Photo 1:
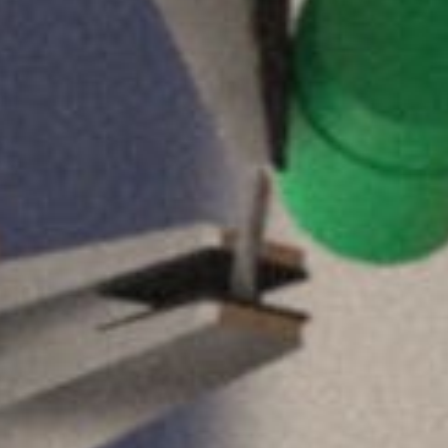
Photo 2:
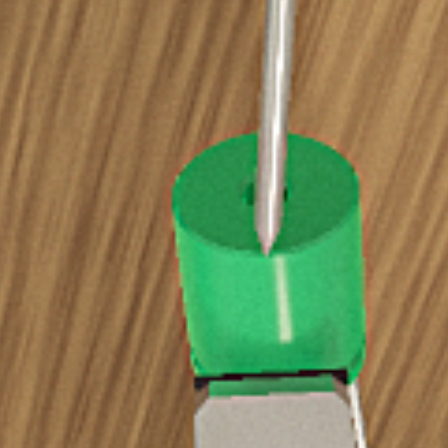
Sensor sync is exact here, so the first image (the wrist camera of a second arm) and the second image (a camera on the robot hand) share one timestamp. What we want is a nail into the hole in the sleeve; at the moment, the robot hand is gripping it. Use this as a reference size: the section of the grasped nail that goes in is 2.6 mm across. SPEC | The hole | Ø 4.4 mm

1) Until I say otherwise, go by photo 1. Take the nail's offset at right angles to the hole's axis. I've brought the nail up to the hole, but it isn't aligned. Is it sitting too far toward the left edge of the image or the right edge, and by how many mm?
The left edge, 10 mm

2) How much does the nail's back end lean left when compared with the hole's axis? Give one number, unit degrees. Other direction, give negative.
1

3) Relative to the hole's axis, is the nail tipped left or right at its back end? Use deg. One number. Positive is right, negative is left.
-1

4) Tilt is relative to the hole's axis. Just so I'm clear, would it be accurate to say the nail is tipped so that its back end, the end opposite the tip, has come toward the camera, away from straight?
No
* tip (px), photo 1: (261, 169)
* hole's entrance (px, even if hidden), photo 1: (379, 170)
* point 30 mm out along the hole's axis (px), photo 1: (344, 286)
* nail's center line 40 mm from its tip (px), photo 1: (243, 281)
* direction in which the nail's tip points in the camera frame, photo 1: [0.12, -0.25, -0.96]
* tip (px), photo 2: (266, 253)
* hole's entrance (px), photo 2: (265, 188)
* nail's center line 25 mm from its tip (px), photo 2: (279, 31)
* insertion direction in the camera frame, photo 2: [0.08, 0.83, 0.54]
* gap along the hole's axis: 1 mm
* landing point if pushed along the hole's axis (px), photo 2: (267, 262)
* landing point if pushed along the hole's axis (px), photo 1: (261, 164)
